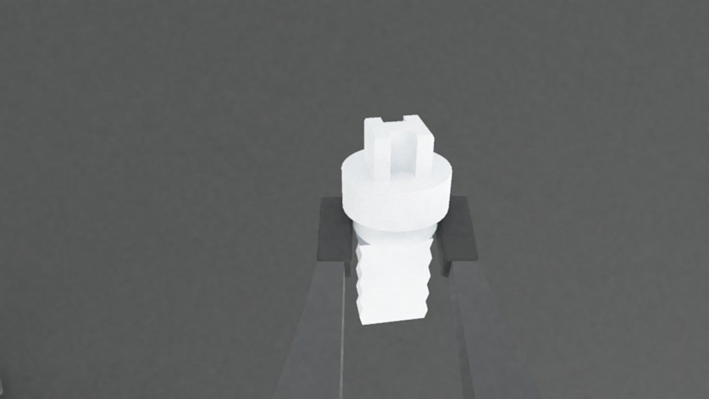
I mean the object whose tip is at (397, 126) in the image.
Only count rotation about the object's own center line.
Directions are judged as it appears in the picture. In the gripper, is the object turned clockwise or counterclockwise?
Counterclockwise

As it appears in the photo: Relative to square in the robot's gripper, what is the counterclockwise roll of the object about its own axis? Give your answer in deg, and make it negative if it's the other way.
9
